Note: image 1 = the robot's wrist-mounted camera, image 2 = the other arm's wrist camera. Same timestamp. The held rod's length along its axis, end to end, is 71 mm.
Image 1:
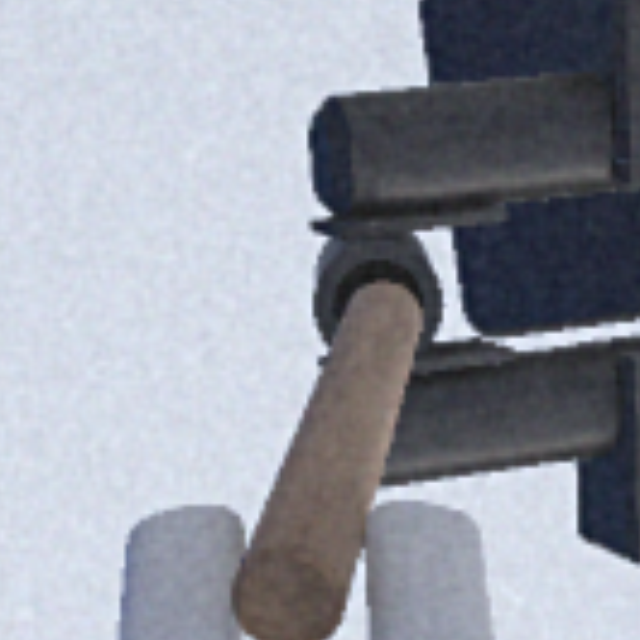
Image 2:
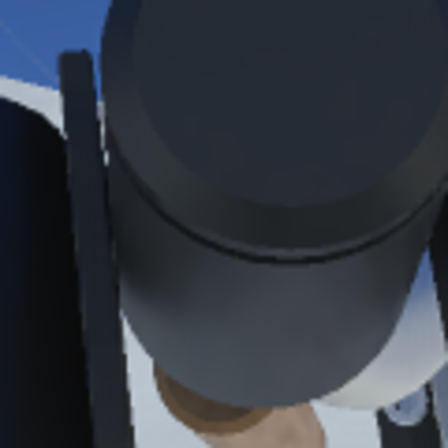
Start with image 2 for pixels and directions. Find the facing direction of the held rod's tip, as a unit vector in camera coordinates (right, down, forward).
[-0.13, -0.21, -0.97]
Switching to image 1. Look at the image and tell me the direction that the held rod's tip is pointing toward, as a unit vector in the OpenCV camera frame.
[0.12, -0.38, 0.92]
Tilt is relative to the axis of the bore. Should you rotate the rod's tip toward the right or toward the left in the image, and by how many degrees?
Toward the left, 6°
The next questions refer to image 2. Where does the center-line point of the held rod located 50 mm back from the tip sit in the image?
(268, 429)
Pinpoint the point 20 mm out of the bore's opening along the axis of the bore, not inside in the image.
(248, 356)
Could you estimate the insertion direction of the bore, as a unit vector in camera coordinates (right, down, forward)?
[-0.05, -0.32, -0.94]
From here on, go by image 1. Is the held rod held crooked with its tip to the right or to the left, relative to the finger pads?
right
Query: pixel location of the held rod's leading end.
(383, 318)
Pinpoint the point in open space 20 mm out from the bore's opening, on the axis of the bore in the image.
(383, 333)
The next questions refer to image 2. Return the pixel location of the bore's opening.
(261, 260)
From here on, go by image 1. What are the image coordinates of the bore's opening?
(378, 306)
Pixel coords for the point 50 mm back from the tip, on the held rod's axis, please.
(325, 491)
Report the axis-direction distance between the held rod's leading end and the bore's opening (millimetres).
21.3 mm
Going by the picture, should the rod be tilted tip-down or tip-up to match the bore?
tip-down
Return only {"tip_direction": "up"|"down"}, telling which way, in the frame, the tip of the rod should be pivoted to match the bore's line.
{"tip_direction": "down"}
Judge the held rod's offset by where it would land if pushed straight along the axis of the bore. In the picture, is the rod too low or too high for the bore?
It's too high in the picture.
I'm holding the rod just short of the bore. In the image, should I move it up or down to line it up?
down
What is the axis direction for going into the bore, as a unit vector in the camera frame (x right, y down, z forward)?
[0.02, -0.28, 0.96]
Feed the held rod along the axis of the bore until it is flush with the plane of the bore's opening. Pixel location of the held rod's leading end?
(378, 290)
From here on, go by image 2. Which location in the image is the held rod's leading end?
(218, 366)
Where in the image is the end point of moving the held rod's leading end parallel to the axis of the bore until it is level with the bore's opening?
(227, 267)
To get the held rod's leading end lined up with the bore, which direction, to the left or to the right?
right
